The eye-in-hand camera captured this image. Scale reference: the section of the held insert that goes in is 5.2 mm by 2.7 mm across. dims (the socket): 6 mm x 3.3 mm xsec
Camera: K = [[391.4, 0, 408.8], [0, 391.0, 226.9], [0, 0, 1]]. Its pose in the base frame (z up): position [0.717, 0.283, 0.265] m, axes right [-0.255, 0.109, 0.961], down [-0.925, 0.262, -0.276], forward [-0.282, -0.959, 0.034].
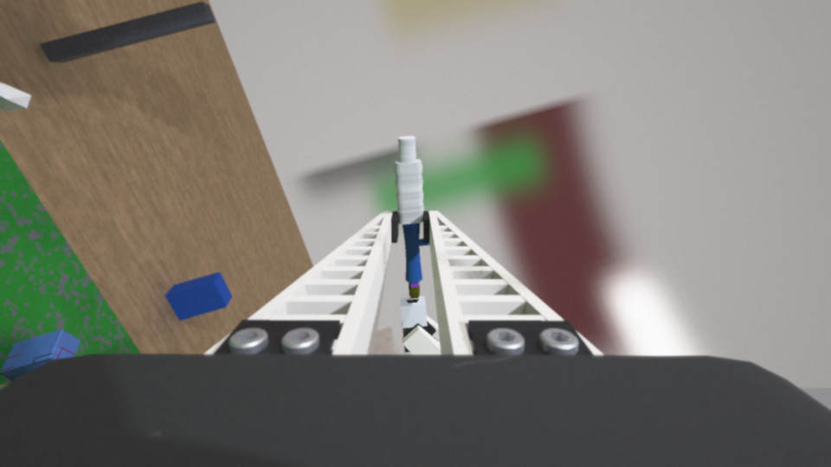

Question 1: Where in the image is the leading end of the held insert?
(415, 296)

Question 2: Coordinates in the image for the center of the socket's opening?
(412, 301)

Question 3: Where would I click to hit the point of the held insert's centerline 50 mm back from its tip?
(409, 198)

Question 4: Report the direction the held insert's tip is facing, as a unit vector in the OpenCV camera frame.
[0.05, 0.90, 0.44]

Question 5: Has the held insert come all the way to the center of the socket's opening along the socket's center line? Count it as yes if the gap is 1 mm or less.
Yes

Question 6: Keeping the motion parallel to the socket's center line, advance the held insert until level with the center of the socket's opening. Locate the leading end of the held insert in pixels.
(415, 297)

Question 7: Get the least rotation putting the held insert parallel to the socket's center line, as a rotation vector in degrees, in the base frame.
[2, 0, -10]

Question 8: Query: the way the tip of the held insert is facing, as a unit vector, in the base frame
[-0.97, -0.18, -0.19]

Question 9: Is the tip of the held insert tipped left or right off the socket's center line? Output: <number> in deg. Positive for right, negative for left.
-1

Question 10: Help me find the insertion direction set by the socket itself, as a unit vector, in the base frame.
[-0.98, 0.00, -0.18]

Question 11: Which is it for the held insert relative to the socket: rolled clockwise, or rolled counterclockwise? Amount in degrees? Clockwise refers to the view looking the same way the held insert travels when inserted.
Hard to tell from this view: probably between 17° clockwise and 25° counterclockwise. A closer look or another angle would help.

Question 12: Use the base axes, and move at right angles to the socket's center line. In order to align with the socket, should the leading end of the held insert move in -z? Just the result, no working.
Yes

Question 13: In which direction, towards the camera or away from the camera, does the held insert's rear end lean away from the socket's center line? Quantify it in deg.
Towards, 10°
